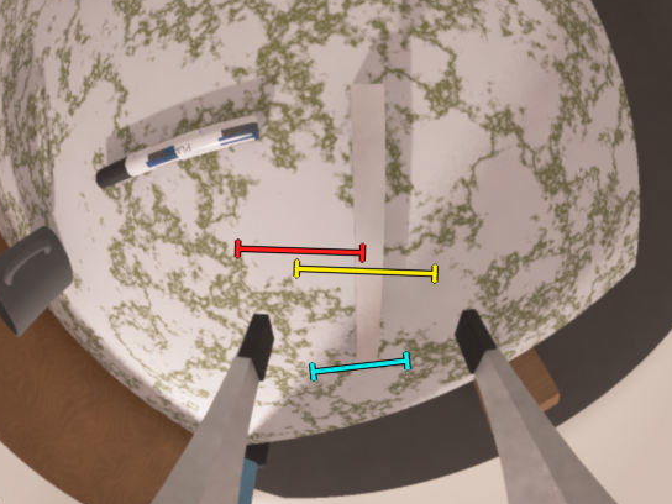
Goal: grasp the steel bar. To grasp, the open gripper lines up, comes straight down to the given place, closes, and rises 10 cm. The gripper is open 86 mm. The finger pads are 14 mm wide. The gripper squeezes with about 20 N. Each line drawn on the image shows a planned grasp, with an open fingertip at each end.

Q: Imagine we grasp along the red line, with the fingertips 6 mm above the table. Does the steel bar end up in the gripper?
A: No
